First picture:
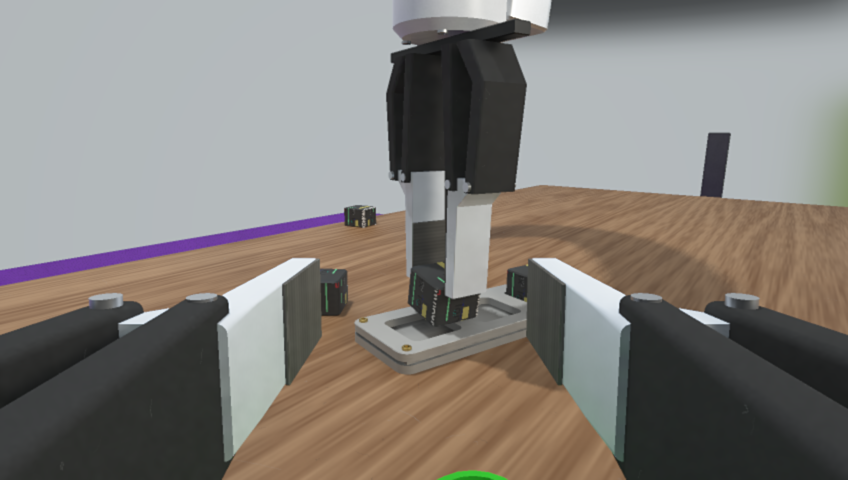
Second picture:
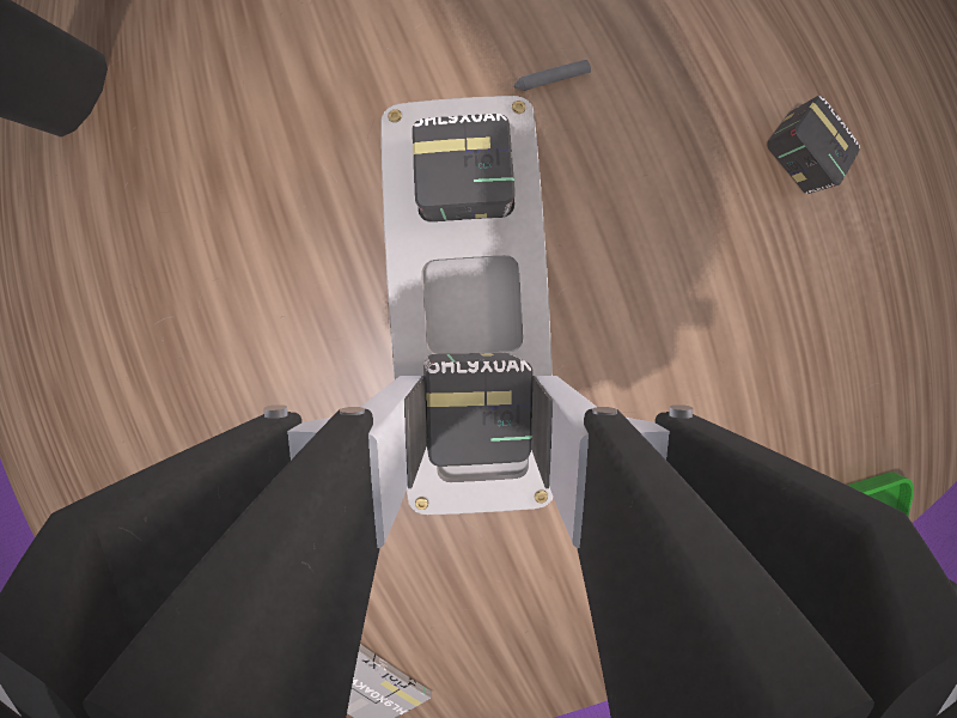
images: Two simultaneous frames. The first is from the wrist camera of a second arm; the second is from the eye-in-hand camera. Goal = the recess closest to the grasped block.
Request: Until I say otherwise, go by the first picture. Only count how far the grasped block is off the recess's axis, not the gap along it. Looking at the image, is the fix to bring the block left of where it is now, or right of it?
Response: The fix is to bring it left.
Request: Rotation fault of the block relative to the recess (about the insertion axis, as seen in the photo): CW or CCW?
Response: CW
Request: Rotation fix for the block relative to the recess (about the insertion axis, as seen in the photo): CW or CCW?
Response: CCW
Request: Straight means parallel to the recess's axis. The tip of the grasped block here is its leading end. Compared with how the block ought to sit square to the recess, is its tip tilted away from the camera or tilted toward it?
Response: Away from the camera
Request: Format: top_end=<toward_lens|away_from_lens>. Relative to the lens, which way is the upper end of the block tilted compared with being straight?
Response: top_end=toward_lens
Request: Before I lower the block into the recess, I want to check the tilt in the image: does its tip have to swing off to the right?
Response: Yes
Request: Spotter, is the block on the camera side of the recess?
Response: No
